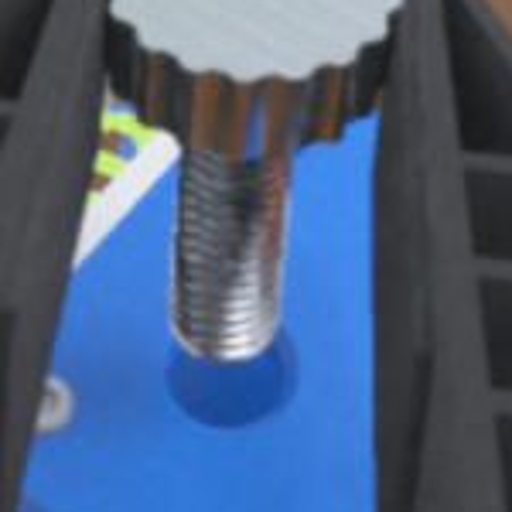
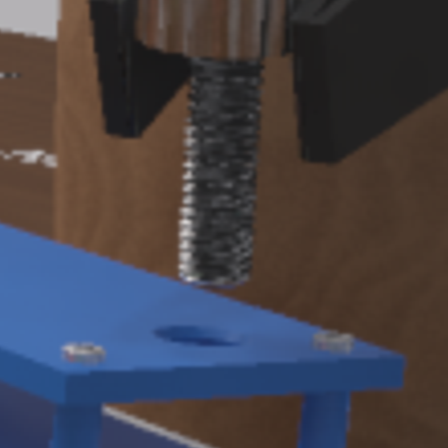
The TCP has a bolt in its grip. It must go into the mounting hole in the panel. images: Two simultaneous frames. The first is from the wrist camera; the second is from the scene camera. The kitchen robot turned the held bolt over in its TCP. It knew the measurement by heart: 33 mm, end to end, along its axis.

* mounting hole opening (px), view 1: (226, 365)
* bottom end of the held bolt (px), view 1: (222, 319)
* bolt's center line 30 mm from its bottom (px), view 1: (248, 10)
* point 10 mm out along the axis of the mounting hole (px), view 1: (234, 290)
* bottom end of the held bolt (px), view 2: (215, 277)
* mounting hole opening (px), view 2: (202, 336)
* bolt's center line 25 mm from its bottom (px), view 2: (227, 51)
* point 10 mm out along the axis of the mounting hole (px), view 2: (211, 245)
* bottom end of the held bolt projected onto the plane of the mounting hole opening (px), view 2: (209, 336)
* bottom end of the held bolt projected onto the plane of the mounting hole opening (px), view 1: (217, 368)
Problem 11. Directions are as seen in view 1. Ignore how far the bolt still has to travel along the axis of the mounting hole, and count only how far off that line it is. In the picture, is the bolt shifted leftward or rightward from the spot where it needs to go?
It's shifted leftward.
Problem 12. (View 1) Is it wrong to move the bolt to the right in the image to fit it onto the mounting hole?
No
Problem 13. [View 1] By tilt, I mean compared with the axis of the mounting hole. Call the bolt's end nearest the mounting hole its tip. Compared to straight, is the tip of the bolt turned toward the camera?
Yes
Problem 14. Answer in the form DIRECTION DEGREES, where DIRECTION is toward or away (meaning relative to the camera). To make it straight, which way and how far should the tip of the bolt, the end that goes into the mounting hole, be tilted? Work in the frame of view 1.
away 8
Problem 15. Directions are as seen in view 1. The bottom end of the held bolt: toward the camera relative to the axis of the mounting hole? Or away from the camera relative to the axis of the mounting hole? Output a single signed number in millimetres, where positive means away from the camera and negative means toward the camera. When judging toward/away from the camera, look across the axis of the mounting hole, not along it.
0
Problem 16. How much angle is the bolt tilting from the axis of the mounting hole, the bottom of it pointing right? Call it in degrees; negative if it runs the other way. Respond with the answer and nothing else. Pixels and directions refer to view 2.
2
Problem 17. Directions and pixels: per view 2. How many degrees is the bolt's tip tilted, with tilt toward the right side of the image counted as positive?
2°
